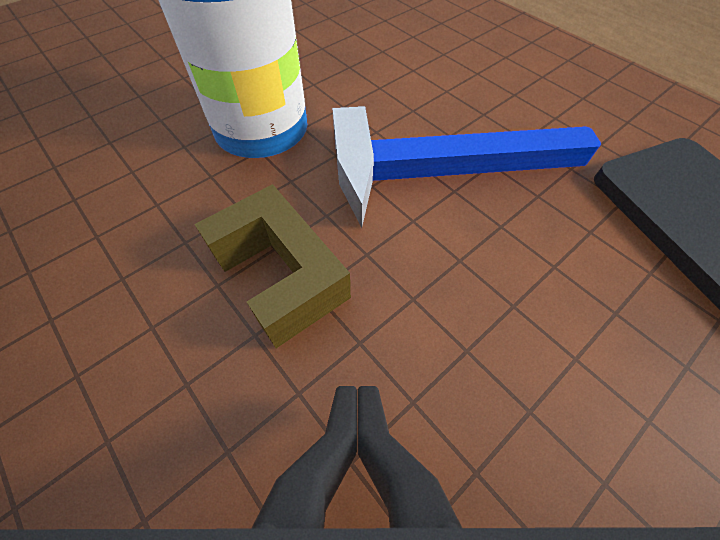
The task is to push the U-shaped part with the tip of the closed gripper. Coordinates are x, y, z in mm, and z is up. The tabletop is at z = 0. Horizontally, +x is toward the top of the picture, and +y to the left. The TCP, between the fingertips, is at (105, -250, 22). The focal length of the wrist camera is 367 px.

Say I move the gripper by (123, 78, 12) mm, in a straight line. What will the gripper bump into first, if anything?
The U-shaped part
